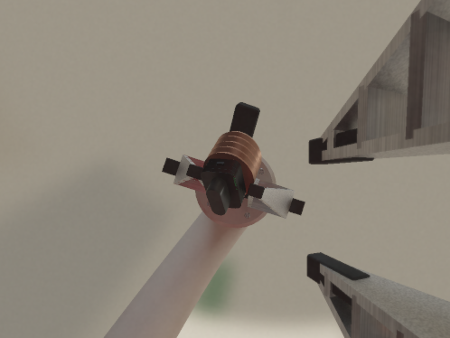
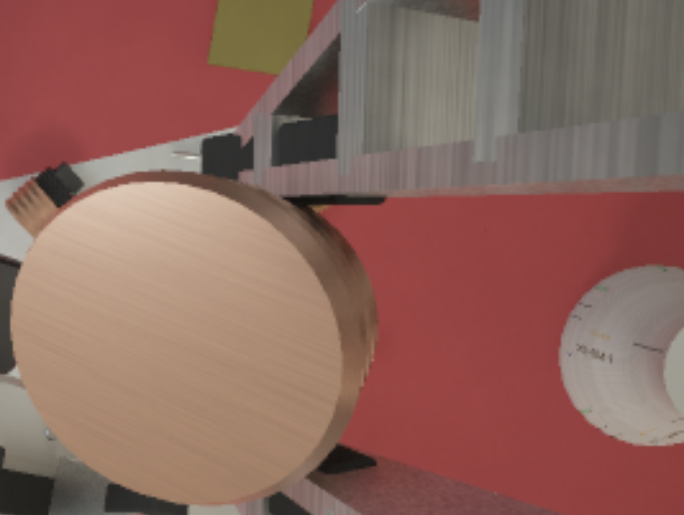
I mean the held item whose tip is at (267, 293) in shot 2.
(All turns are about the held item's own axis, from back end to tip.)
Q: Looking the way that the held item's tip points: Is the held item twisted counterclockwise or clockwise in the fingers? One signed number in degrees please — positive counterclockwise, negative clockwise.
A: -18.7
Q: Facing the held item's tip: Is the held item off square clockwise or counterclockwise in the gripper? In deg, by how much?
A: counterclockwise, 18.7 degrees
